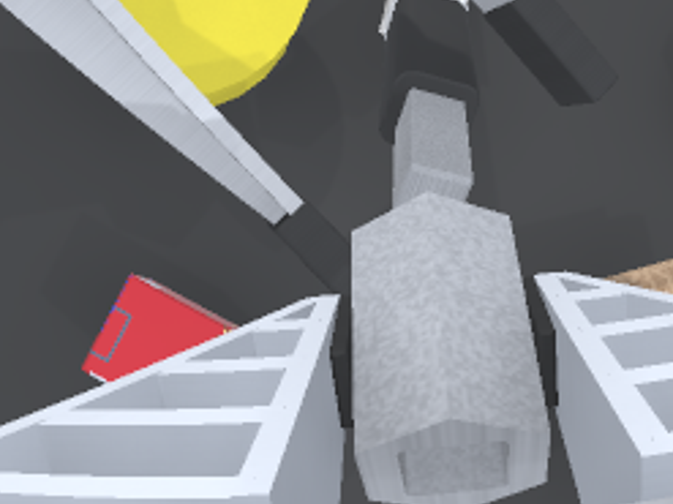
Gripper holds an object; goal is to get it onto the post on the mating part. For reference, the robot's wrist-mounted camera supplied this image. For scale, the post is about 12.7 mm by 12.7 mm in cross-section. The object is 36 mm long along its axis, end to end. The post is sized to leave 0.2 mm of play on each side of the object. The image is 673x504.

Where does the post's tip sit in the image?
(432, 200)
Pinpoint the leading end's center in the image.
(433, 252)
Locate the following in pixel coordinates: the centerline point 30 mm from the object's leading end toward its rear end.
(450, 426)
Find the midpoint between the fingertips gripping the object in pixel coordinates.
(440, 321)
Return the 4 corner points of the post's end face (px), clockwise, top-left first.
(413, 171), (468, 184), (450, 227), (397, 214)
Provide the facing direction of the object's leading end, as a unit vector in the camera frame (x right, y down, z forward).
[-0.06, -0.62, 0.78]
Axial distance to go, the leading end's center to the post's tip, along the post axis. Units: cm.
3.1 cm
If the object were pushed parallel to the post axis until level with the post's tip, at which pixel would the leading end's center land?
(429, 140)
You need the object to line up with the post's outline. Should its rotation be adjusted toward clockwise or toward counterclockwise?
It should be adjusted toward clockwise.
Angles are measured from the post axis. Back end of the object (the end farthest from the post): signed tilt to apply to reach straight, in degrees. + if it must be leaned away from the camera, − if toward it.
-8°
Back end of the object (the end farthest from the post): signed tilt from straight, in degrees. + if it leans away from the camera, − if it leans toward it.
8°
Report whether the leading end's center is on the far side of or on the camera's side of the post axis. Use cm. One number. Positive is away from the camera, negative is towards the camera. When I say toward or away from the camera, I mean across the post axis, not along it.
-1.3
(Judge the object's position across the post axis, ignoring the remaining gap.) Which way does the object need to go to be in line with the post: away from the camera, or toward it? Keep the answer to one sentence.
It needs to go away from the camera.
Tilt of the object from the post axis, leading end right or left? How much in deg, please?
left, 3°
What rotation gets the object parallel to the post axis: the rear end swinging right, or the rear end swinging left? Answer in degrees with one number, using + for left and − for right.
3
